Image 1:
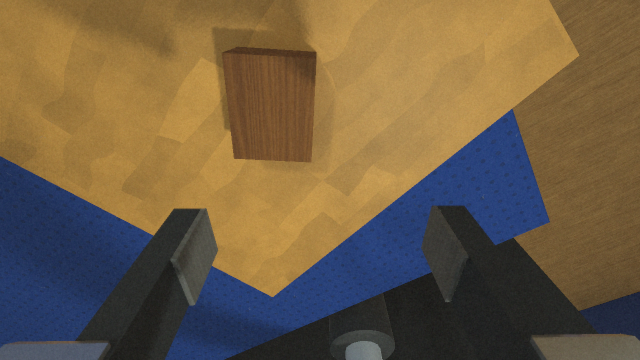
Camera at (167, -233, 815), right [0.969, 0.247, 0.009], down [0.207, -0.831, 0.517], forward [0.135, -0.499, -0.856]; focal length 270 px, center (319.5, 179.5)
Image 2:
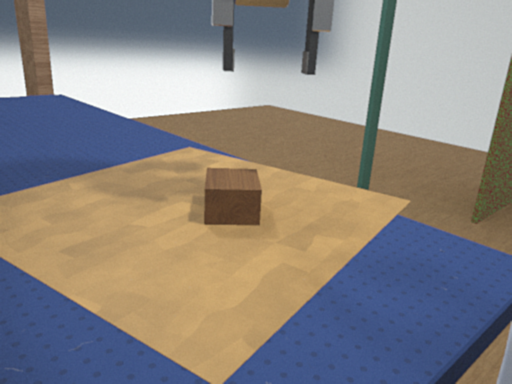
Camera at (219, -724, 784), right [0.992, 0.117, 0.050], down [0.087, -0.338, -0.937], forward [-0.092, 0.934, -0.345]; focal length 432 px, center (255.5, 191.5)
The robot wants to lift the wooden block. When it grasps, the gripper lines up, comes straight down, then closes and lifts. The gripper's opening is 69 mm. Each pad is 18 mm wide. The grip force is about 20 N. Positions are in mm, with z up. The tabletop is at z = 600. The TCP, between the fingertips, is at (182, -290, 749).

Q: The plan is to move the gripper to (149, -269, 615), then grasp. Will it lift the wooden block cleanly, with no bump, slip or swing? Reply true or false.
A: true

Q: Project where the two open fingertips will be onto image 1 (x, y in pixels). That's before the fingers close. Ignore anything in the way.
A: (229, 67) and (328, 66)

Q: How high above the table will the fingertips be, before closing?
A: 15 mm

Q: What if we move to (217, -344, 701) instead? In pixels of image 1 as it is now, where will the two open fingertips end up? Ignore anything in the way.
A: (295, 253) and (411, 252)

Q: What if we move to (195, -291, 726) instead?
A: (263, 198) and (434, 196)
